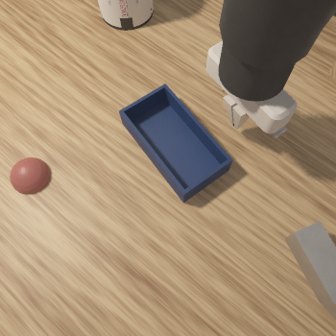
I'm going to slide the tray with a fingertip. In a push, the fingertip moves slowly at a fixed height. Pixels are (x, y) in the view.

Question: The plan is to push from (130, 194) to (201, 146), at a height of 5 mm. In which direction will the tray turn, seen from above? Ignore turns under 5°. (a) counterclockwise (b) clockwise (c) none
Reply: a
